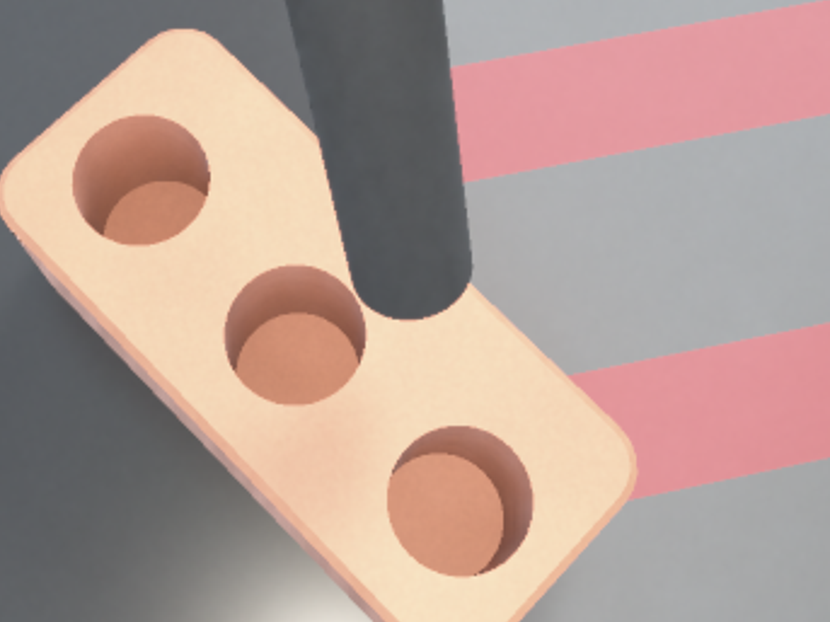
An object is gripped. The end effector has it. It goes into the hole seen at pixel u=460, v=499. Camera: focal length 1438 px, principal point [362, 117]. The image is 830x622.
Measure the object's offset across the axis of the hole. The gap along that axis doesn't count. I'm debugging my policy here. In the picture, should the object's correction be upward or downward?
Downward

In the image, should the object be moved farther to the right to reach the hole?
Yes

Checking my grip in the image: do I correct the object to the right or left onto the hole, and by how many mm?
Right, 7.4 mm

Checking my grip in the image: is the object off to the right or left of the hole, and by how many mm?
Left, 7.4 mm

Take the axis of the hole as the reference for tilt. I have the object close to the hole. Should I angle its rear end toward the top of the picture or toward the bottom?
Bottom

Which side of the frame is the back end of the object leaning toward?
Left
